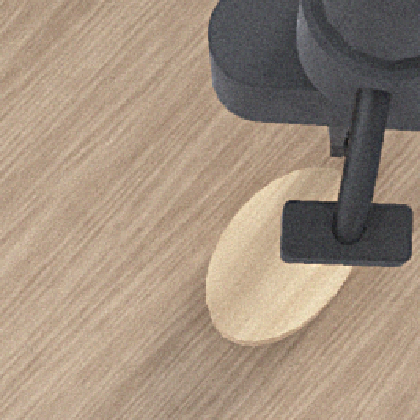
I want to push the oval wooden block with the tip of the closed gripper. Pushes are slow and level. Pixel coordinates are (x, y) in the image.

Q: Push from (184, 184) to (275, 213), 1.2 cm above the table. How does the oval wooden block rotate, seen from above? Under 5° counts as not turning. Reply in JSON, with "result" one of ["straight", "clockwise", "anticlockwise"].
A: {"result": "clockwise"}
